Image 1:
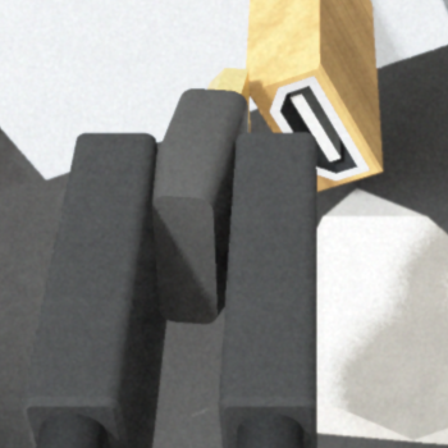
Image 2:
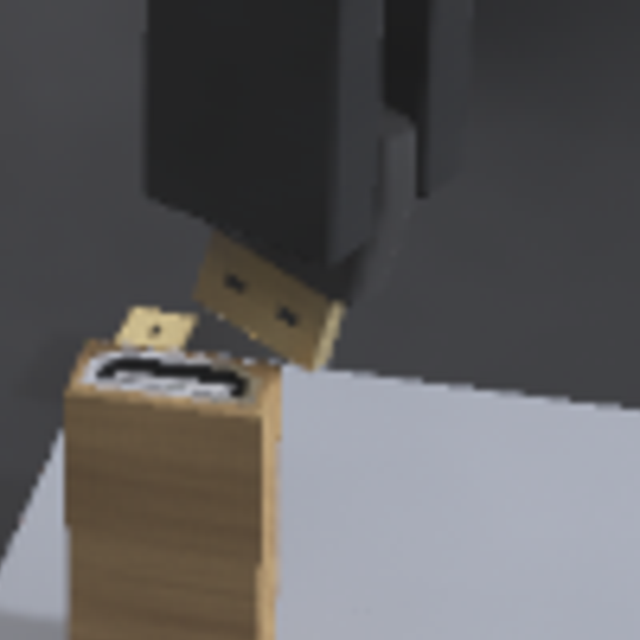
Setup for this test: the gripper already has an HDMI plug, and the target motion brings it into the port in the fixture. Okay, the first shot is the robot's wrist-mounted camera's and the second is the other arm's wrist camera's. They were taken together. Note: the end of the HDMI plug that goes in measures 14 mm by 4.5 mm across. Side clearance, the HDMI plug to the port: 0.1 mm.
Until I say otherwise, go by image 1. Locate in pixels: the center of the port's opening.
[316, 133]

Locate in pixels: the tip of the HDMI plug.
[230, 121]

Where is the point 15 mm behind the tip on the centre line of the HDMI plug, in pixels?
[206, 195]

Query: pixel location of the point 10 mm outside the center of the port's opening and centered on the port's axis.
[316, 195]

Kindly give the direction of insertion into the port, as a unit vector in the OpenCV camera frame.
[0.00, -0.70, 0.71]

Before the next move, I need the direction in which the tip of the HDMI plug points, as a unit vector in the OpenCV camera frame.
[0.10, -0.53, 0.84]

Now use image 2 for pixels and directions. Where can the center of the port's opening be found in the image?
[173, 375]

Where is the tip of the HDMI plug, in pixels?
[263, 329]

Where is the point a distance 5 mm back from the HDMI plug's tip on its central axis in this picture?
[276, 286]

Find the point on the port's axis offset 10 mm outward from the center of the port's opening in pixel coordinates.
[173, 282]

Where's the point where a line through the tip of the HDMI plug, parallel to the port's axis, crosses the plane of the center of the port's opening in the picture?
[263, 344]

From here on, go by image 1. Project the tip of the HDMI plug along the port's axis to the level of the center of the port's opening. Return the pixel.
[231, 111]

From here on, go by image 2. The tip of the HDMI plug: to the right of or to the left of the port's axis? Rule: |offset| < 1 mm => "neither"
Right

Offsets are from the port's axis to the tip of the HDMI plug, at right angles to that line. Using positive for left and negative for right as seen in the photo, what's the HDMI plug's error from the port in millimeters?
-8.4 mm

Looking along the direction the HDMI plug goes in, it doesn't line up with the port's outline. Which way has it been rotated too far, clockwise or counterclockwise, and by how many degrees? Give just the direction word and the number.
clockwise 24

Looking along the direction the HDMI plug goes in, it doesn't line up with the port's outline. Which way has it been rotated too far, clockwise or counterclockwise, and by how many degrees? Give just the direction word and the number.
clockwise 24

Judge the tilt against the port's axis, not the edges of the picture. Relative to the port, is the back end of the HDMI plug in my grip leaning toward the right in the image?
Yes

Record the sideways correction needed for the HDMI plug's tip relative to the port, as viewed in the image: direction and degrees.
Right, 14°

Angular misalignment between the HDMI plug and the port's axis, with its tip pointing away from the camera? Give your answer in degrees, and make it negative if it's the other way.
+2

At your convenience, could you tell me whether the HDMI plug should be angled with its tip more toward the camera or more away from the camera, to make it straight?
Toward

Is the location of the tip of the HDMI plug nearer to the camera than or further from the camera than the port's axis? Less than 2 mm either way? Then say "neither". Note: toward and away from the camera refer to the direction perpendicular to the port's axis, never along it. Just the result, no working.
Further

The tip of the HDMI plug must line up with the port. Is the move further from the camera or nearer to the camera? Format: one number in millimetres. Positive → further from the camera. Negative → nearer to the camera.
-5.9
